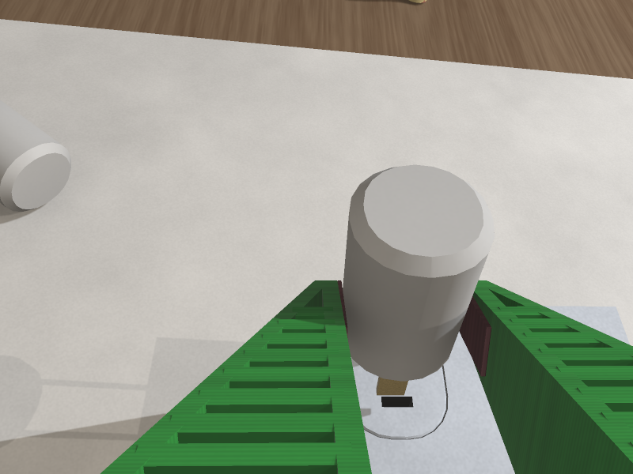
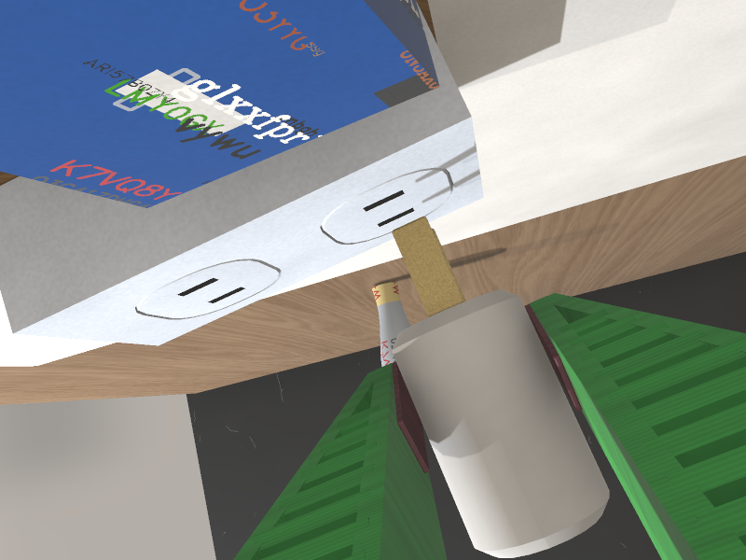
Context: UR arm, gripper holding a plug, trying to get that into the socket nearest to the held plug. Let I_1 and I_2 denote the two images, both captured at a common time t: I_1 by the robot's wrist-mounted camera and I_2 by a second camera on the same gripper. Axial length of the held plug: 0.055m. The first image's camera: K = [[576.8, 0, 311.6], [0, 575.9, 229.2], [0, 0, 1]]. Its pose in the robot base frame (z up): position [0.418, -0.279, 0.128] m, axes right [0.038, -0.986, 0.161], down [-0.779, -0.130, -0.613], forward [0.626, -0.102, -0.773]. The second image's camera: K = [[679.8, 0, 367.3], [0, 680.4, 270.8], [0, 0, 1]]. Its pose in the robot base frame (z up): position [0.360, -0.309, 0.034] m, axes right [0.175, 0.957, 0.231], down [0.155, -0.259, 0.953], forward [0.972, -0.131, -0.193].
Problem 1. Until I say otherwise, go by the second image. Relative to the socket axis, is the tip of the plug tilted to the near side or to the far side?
Near side

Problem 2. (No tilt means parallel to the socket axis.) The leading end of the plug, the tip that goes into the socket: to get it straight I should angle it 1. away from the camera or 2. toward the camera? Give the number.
1

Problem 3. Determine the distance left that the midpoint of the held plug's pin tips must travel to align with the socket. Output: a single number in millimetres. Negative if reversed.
2.4
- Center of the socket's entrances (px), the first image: (394, 376)
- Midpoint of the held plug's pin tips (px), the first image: (387, 367)
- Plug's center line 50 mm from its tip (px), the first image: (418, 227)
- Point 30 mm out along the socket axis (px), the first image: (412, 314)
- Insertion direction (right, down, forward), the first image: [-0.01, 0.62, 0.78]
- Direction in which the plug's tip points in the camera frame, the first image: [-0.01, 0.66, 0.75]
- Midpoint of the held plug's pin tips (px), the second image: (413, 229)
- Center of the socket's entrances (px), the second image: (390, 209)
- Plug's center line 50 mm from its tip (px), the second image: (532, 499)
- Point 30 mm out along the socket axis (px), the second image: (457, 364)
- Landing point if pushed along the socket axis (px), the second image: (402, 203)
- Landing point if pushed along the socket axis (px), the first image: (385, 376)
